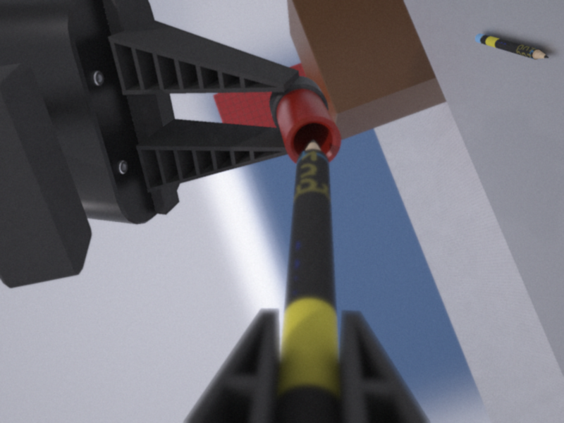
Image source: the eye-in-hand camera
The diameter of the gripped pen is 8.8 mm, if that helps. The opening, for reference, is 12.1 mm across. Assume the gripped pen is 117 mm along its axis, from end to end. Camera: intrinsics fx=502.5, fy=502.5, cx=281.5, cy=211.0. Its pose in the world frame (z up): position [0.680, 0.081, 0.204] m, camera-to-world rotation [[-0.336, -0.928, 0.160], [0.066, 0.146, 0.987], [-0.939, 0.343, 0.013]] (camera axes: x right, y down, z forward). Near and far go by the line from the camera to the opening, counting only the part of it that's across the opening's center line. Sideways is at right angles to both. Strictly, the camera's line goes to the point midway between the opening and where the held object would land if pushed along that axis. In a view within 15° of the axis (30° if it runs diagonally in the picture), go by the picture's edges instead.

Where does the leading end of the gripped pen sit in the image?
(313, 141)

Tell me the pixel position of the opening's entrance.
(313, 142)

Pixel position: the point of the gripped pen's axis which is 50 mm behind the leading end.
(311, 231)

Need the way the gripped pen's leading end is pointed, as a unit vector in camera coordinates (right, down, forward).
[0.06, -0.50, 0.86]

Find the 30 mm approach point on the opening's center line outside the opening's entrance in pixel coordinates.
(332, 188)

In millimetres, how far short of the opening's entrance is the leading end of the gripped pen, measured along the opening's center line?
1 mm

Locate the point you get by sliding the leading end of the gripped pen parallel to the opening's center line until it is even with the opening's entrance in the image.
(312, 140)

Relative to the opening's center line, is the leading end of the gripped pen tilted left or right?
Right

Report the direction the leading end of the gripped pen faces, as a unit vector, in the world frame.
[0.59, 0.78, -0.22]

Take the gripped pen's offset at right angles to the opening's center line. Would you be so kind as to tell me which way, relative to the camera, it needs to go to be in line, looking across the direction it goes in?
Away from the camera

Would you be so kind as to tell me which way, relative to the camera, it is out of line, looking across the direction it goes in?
Toward the camera

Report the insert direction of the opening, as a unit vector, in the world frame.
[0.63, 0.77, -0.06]
